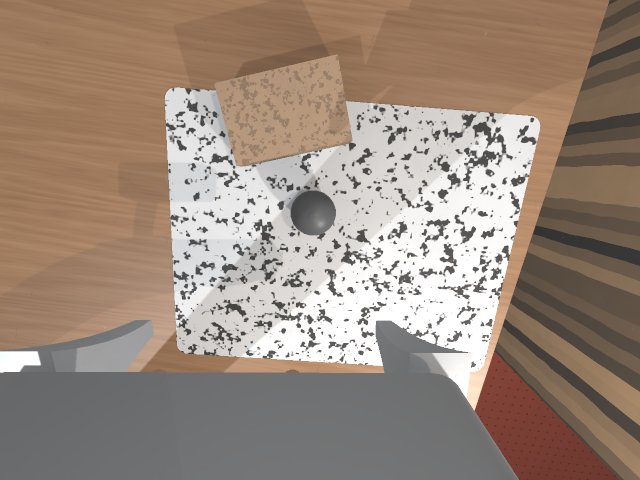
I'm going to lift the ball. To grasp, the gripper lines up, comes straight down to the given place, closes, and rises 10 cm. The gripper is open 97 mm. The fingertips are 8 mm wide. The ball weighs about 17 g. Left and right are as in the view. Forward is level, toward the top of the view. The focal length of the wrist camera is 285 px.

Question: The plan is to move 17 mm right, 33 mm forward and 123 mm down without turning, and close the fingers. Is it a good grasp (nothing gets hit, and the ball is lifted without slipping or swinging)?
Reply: Yes.
